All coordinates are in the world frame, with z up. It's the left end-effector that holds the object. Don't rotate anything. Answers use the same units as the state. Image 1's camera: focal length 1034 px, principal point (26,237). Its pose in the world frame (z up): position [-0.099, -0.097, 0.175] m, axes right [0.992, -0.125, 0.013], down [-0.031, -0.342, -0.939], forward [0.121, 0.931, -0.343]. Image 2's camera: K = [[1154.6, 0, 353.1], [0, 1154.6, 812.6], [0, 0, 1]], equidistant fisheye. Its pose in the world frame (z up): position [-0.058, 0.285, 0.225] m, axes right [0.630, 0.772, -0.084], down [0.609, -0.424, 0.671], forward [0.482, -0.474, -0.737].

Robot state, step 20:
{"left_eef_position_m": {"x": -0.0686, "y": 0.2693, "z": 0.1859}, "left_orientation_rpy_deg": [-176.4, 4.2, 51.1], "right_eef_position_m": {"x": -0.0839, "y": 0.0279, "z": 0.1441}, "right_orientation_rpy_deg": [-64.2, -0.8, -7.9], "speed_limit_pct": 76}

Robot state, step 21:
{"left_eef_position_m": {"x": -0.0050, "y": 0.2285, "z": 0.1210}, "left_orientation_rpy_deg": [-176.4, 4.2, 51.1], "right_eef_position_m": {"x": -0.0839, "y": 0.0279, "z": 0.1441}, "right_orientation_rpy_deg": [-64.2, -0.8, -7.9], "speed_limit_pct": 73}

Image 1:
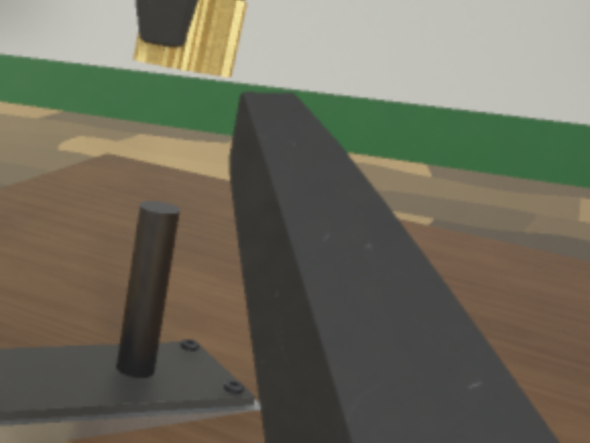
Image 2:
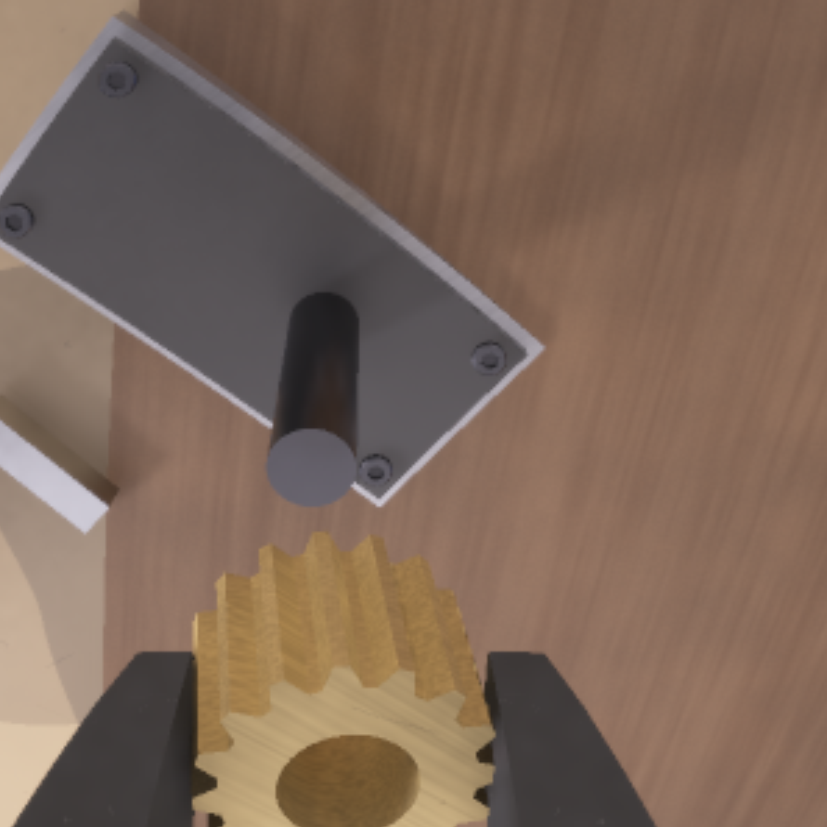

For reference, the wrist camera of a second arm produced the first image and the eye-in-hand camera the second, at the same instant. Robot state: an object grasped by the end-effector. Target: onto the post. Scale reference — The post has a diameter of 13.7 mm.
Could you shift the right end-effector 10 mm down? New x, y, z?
{"x": -0.0839, "y": 0.0279, "z": 0.1341}
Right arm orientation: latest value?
[-64.2, -0.8, -7.9]
